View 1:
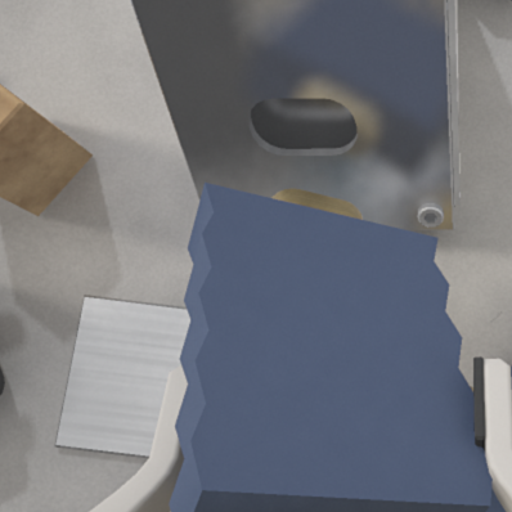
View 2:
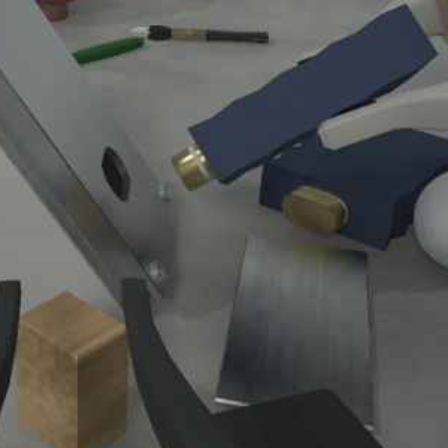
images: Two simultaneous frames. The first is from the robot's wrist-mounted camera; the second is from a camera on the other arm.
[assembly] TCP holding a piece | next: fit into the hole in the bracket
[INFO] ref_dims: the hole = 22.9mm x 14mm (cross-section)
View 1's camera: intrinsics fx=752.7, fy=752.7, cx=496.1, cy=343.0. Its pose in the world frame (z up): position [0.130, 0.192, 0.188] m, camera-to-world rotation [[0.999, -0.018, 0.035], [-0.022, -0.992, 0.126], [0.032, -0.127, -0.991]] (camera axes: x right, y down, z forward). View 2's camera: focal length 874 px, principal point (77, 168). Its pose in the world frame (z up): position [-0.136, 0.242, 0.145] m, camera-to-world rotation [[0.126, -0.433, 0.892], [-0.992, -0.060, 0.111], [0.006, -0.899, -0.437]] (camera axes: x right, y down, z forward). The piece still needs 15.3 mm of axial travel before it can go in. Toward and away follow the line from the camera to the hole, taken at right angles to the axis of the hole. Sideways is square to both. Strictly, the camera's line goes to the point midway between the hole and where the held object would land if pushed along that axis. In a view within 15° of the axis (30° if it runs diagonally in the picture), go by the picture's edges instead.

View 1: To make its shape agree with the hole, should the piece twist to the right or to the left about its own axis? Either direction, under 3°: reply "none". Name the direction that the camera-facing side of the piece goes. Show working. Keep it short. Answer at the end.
Across its tip, its midline runs from (269, 203) to (357, 223)
Matched to the hole, that would run from (269, 219) to (359, 208)
So it's rolled about 26° to the right
=> Left
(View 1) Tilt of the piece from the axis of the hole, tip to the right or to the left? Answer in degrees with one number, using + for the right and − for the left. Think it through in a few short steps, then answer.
Tip at (314, 213)
50 mm back along its center line: (331, 401)
If it were straight, that would be at (277, 400)
The difference has a component of 52.7 px to the right
At about 6.03 px/mm, that's 52.7 / 6.03 = 8.7 mm
Its back end leans asin(8.7 / 50) = 10° that way, so its tip points to the left
=> -10
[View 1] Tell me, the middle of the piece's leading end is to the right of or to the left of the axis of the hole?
Right
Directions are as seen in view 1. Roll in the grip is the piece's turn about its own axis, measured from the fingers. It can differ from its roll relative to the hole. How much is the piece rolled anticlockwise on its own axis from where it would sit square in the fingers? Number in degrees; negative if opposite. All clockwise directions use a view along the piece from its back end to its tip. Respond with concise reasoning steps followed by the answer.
Across its tip, its midline runs from (269, 203) to (357, 223)
Square in the fingers, that would run from (269, 219) to (359, 208)
So it's rolled about 26° clockwise
=> -26
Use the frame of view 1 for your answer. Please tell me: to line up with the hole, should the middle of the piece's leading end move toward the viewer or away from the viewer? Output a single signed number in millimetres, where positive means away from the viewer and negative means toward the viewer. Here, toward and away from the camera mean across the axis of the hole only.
-9.7
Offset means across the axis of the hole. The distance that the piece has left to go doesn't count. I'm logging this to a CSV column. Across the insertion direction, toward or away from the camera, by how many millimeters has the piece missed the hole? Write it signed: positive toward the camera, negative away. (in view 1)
-9.7
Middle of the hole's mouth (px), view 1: (303, 127)
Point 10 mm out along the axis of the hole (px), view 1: (296, 154)
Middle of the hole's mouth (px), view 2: (116, 173)
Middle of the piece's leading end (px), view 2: (181, 175)
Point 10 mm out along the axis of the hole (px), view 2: (145, 157)
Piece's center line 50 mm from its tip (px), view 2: (333, 87)
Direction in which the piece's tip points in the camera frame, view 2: [-0.85, 0.50, 0.17]
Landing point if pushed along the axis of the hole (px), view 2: (137, 198)
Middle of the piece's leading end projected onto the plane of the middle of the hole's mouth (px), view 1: (323, 171)
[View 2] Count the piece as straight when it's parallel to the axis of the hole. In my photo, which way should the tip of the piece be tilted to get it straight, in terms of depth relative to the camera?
Away from the camera
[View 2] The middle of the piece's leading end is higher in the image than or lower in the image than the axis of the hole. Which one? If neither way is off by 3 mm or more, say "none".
Lower
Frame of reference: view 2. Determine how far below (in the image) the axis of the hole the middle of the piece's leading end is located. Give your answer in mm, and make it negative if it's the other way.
9.5
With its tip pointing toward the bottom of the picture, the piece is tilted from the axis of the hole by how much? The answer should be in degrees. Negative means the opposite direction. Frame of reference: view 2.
2
